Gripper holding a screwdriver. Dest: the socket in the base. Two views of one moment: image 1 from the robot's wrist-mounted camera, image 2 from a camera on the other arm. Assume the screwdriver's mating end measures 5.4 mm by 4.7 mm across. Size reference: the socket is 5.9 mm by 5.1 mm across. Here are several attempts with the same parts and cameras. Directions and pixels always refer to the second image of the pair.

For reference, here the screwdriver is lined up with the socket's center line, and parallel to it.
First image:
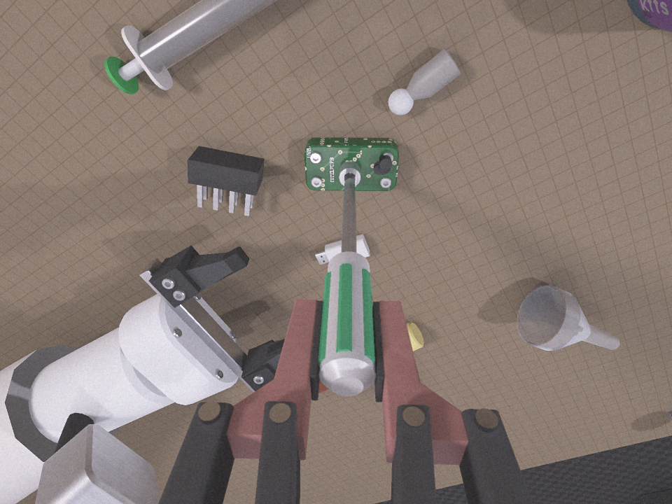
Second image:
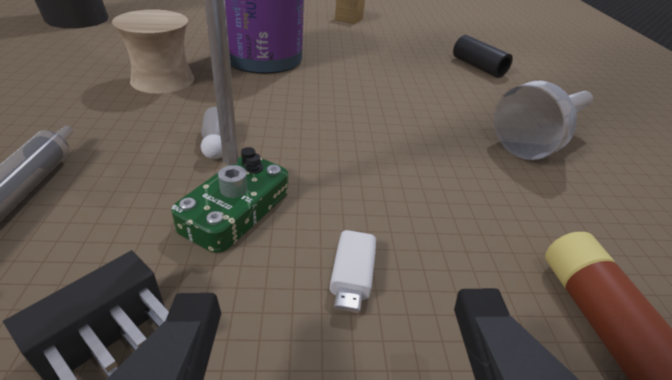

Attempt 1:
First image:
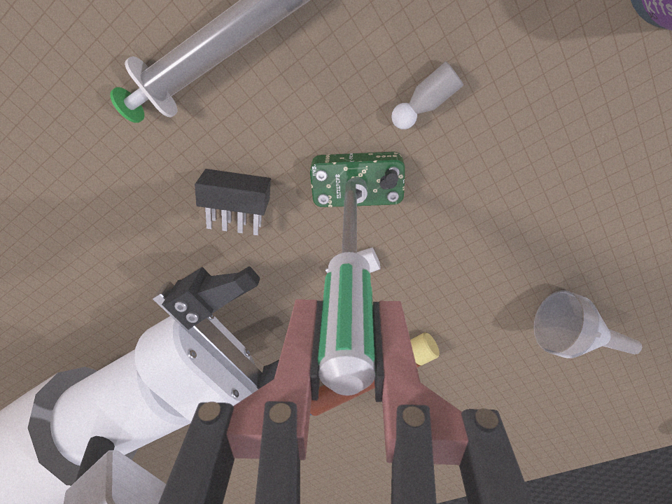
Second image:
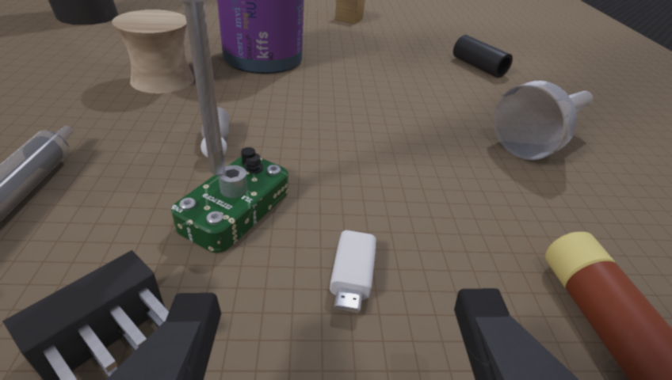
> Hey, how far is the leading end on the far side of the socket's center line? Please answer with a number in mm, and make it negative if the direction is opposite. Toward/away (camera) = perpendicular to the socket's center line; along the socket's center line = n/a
1
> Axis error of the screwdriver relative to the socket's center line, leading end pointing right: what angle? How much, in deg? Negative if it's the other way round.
0.7
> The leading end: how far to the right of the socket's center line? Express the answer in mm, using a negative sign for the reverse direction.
-5
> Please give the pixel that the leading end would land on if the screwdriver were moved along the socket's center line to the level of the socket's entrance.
(218, 172)

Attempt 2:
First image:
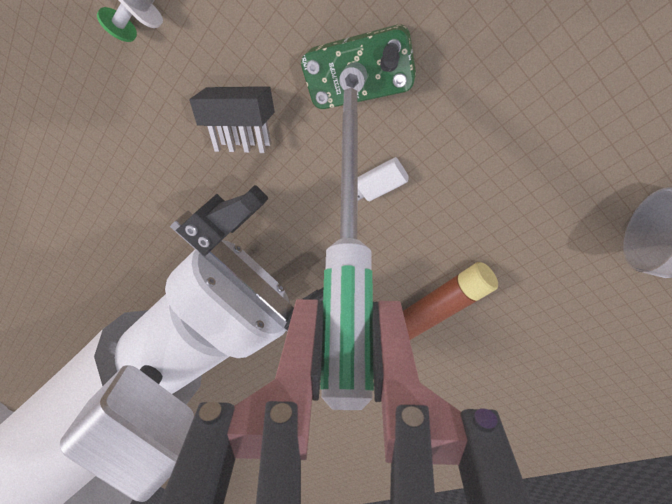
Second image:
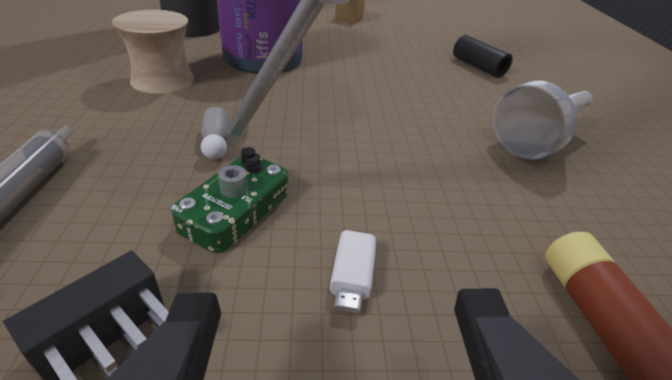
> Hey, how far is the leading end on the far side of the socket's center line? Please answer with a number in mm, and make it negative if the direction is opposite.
2
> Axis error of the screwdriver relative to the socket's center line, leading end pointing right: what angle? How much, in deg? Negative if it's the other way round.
-23.0
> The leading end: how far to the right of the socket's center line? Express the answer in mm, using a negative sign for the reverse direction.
2
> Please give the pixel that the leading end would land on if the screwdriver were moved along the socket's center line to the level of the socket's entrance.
(236, 169)

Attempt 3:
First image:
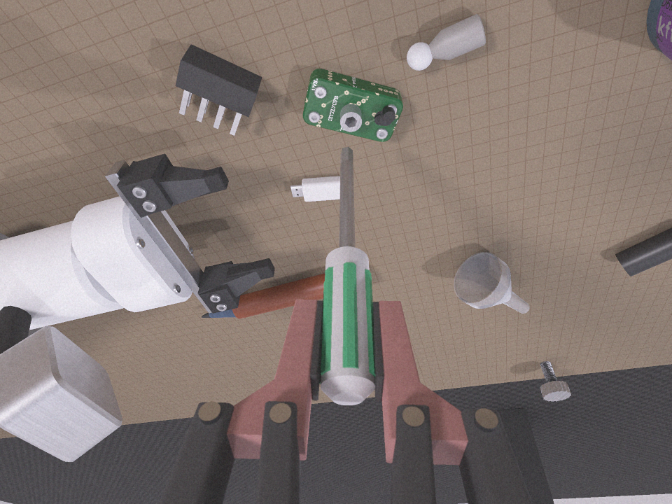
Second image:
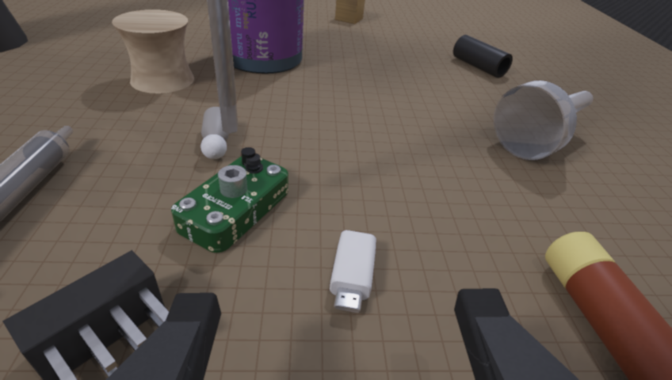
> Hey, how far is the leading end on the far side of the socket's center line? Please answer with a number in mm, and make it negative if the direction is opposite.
-3
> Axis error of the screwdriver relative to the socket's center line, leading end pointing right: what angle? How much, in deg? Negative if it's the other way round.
0.2
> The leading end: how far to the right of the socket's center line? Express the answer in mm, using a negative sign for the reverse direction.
1
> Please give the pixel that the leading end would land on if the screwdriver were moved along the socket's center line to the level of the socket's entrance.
(235, 177)

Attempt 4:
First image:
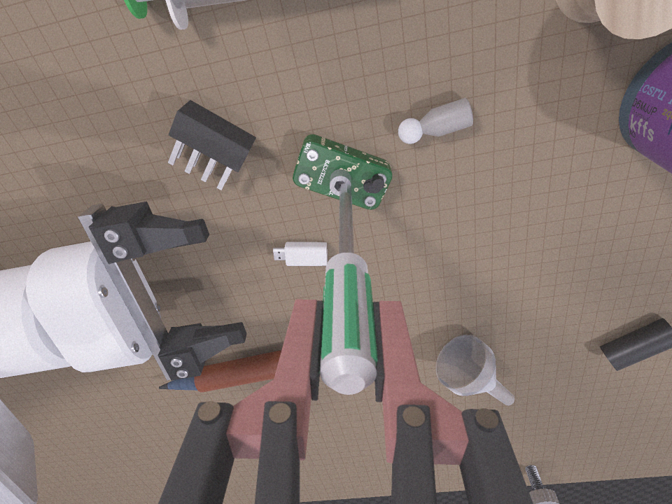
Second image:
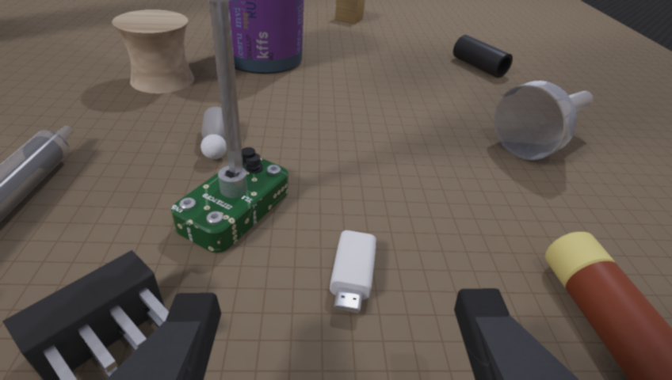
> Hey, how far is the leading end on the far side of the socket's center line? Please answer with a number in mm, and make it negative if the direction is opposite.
2
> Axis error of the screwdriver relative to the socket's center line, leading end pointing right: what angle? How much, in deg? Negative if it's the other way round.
0.6
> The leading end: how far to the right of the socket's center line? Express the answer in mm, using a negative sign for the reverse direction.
2
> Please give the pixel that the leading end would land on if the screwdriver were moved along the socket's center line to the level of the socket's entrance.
(236, 170)

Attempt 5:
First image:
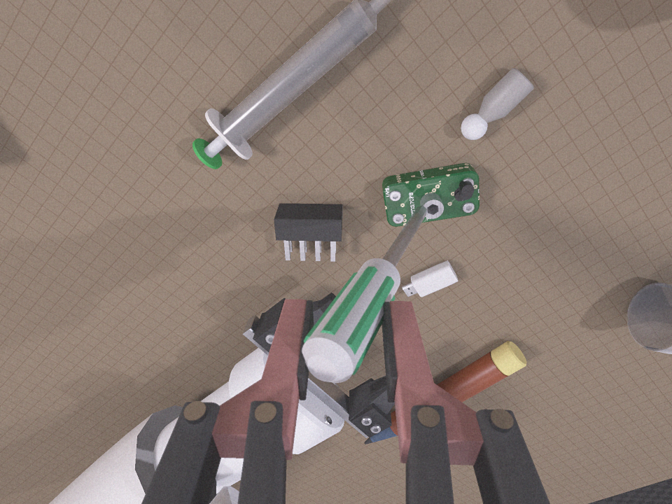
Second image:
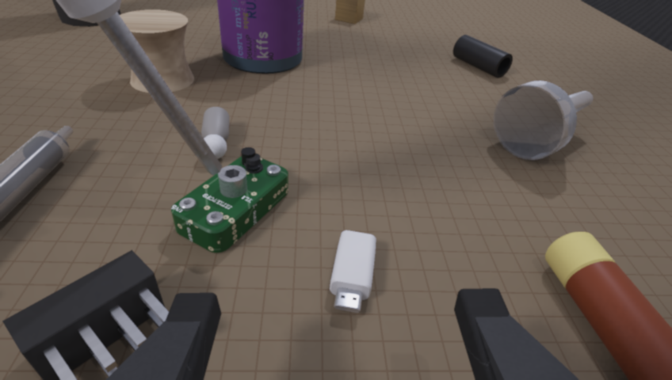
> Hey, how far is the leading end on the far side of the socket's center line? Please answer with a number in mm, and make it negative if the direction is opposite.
-2
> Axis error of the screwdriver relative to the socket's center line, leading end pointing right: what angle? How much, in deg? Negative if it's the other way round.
20.4
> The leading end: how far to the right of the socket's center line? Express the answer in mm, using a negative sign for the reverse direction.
-6
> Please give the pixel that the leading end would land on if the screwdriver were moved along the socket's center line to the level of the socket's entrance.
(216, 178)
